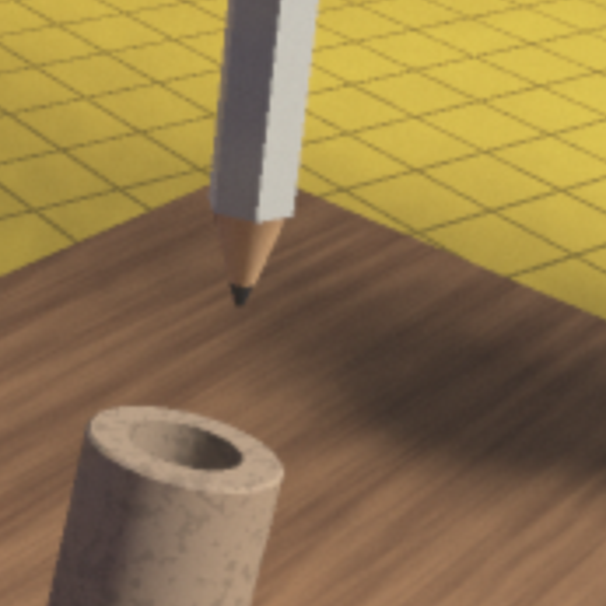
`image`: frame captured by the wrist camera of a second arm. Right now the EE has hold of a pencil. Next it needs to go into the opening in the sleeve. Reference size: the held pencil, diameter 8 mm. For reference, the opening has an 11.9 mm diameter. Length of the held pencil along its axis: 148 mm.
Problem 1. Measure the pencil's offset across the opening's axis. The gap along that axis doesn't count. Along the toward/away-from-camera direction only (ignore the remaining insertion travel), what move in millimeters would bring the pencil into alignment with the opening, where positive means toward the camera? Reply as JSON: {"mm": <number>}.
{"mm": -9.1}
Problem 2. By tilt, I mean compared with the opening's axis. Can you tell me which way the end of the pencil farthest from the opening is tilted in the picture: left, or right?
Left
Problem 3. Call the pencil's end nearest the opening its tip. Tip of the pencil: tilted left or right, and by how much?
Right by 6.7°
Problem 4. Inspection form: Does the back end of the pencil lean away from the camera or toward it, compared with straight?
The back end leans 7.7° toward the camera.
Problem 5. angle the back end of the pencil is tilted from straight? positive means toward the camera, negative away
+7.7°
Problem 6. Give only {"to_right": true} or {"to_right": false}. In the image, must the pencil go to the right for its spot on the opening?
{"to_right": false}
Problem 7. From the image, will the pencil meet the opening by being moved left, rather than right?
Yes
